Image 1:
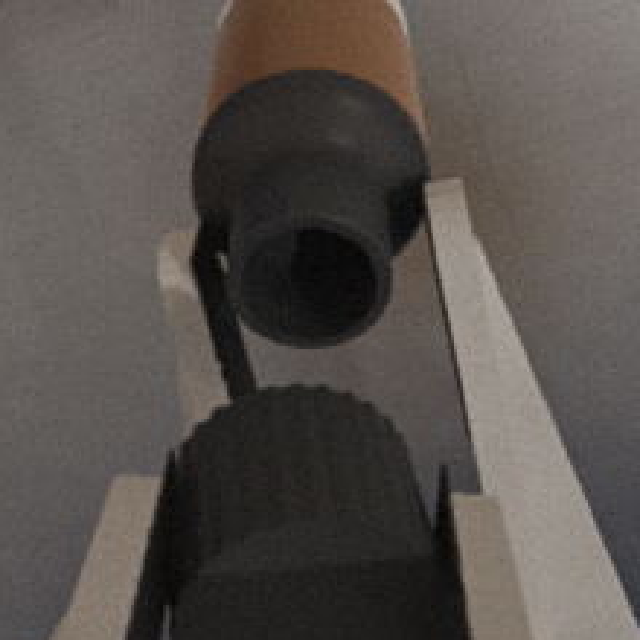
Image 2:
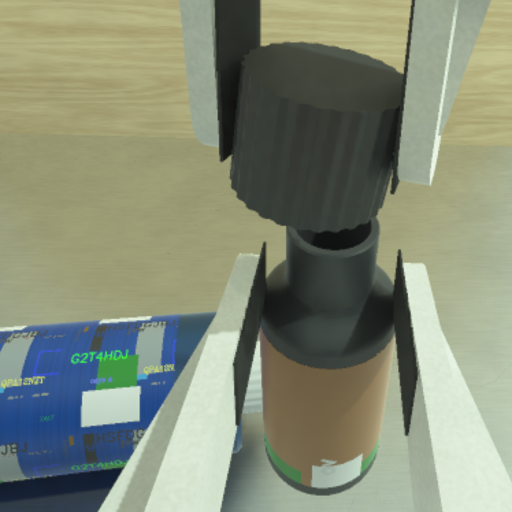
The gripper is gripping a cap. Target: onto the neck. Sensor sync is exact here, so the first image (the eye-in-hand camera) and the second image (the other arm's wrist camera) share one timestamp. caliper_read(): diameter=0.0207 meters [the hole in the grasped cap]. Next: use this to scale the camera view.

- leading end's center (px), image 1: (291, 483)
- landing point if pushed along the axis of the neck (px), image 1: (294, 371)
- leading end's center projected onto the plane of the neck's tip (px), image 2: (306, 264)
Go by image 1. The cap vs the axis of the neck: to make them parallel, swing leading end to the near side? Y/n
yes
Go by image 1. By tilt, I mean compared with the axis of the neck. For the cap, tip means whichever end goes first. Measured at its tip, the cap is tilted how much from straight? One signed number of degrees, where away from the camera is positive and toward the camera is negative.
+5°
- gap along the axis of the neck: 18.8 mm
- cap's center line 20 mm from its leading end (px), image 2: (328, 73)
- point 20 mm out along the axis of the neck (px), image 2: (337, 141)
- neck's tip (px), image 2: (333, 223)
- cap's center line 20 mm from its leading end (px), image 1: (312, 627)
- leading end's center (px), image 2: (308, 182)
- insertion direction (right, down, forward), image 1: [0.02, -0.52, 0.86]
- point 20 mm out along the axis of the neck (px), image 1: (308, 399)
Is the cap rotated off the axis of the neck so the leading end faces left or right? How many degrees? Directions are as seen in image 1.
left, 7°
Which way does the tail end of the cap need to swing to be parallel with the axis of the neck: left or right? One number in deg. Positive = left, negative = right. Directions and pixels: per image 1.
7
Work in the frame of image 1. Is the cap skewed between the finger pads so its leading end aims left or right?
left
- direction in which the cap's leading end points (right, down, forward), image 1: [-0.10, -0.45, 0.89]
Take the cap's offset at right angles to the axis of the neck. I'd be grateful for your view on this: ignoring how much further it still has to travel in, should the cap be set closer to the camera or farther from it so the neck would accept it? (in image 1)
closer
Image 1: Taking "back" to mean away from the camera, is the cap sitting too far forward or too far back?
too far back
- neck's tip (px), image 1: (309, 285)
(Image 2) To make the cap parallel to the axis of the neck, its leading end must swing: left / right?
right
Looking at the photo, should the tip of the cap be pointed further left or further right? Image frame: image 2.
It should be pointed further right.
